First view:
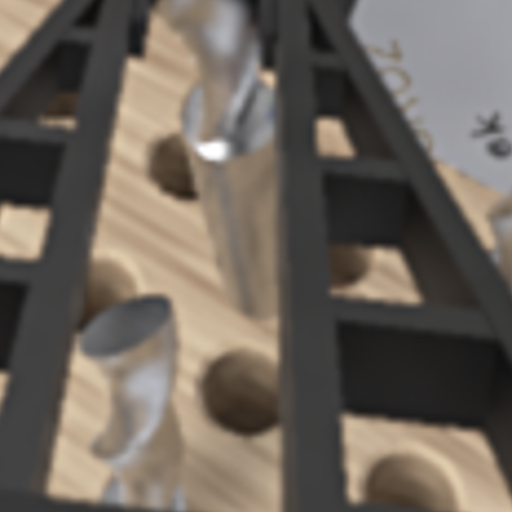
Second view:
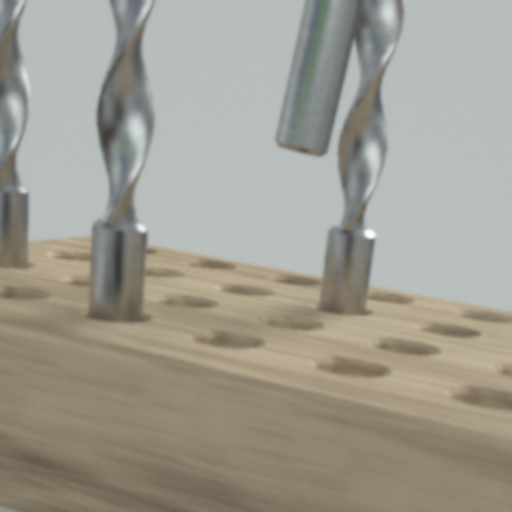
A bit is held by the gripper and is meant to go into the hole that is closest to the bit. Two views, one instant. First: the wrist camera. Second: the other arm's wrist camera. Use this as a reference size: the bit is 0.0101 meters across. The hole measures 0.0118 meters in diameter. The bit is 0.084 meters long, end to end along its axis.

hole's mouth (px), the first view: (245, 389)
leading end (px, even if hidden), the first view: (264, 282)
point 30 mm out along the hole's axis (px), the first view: (250, 284)
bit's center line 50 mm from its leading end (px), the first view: (213, 38)
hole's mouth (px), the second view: (290, 322)
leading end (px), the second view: (299, 152)
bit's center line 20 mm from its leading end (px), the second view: (325, 36)
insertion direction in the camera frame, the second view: [-0.10, 0.93, 0.36]
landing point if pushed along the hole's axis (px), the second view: (281, 321)
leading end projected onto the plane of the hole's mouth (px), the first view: (257, 393)
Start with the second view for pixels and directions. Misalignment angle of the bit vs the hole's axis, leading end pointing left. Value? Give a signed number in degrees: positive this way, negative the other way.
7
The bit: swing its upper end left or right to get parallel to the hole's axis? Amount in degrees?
left, 7°
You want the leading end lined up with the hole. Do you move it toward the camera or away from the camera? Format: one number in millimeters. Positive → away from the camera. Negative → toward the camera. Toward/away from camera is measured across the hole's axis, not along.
0
